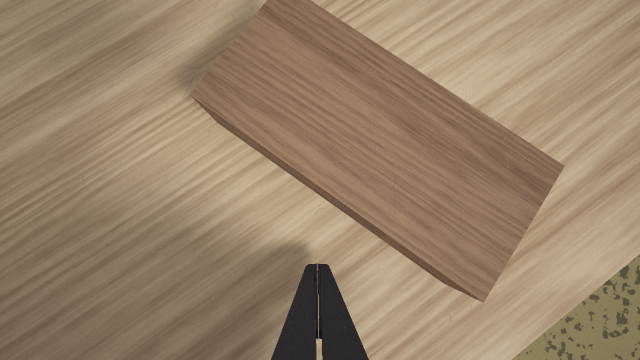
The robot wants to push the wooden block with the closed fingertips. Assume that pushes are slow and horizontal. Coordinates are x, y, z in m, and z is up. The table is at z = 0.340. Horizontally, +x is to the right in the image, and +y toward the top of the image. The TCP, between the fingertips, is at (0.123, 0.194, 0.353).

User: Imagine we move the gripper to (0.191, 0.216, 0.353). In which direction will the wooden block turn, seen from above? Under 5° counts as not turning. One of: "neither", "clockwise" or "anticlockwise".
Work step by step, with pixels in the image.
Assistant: The push goes from (317, 267) to (471, 216).
In the image, it goes mostly right.
The center of mass is at (367, 141).
The push's line passes below the center of mass.
Pushing right, below the center of mass, turns it counterclockwise.
Answer: anticlockwise
